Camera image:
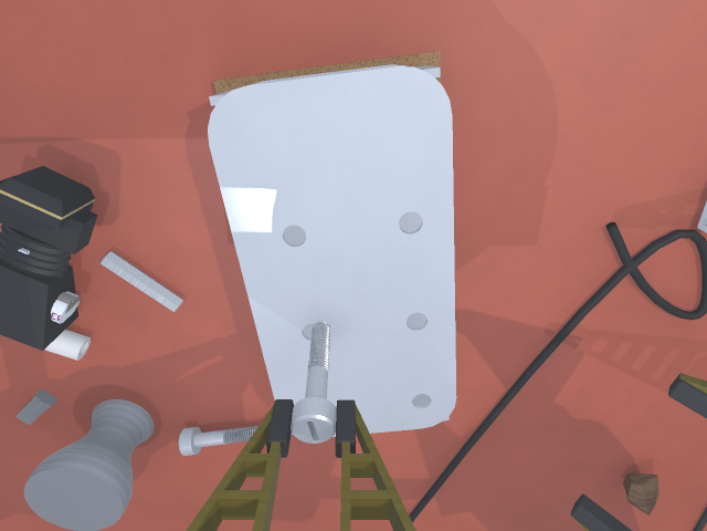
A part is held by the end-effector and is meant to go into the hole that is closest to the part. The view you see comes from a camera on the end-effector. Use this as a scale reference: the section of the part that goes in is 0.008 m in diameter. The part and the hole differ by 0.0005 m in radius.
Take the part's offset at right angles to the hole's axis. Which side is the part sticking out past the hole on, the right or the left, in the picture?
right

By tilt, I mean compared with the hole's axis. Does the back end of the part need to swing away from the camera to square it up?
No

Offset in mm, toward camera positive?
3.2 mm
